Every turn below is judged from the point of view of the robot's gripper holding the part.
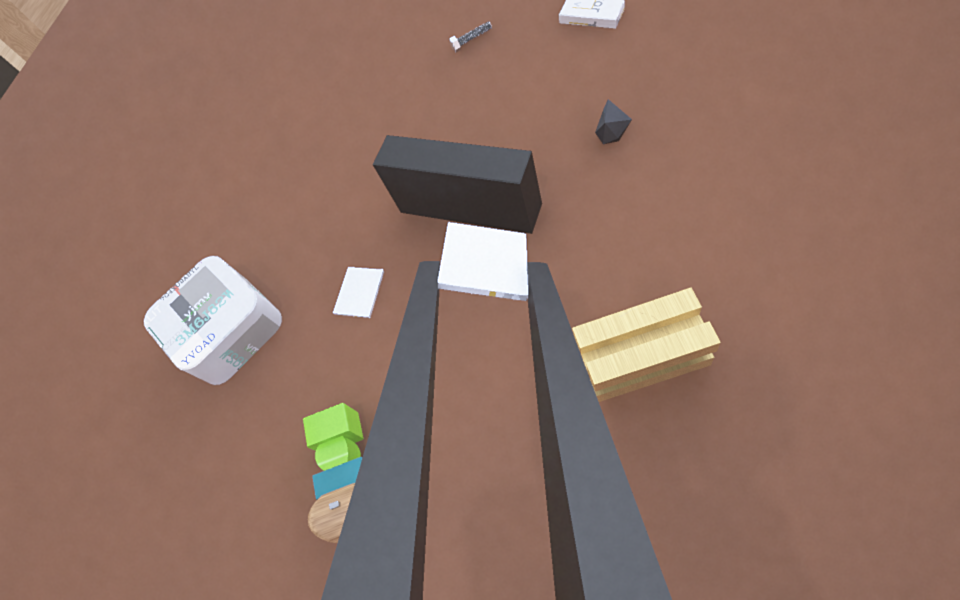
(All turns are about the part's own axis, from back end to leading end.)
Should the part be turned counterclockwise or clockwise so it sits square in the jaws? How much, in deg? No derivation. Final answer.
counterclockwise, 7 deg
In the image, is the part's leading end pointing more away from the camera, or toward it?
away
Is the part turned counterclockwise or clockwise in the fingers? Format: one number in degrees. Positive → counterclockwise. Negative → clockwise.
-7
